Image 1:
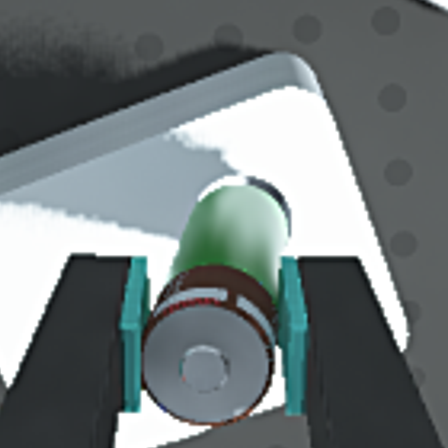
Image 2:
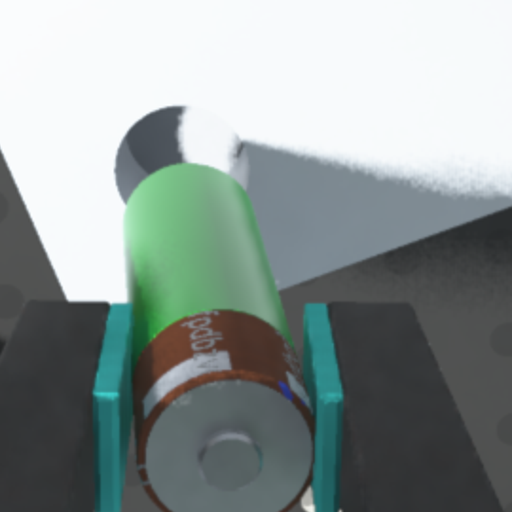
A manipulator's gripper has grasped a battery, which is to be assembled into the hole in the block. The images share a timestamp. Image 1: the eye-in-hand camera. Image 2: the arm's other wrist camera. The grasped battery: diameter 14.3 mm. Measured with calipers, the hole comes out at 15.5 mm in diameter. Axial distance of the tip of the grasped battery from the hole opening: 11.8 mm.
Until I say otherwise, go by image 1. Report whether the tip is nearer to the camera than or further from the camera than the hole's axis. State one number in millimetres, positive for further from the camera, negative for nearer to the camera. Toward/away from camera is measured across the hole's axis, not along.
-2.8
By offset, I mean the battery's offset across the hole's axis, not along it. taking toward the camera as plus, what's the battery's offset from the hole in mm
+2.8 mm
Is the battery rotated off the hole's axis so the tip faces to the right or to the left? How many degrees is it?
5 degrees right
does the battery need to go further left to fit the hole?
no
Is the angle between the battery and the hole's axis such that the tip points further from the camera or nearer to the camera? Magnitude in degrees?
4 degrees further
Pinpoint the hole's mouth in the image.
(242, 223)
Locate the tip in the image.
(237, 231)
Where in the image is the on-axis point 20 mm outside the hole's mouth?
(246, 270)
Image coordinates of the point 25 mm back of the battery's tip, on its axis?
(223, 287)
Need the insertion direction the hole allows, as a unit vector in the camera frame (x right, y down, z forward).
[-0.01, -0.29, 0.96]
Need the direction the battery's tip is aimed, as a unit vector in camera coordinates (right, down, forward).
[0.07, -0.23, 0.97]
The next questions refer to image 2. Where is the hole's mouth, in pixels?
(181, 170)
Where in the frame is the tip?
(188, 225)
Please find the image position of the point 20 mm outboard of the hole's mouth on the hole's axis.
(176, 223)
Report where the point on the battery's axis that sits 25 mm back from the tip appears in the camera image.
(205, 321)
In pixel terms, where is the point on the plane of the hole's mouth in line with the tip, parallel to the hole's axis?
(190, 194)
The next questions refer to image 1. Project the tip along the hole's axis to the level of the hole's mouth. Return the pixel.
(236, 206)
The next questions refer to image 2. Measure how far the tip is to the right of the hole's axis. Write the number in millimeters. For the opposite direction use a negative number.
1.3
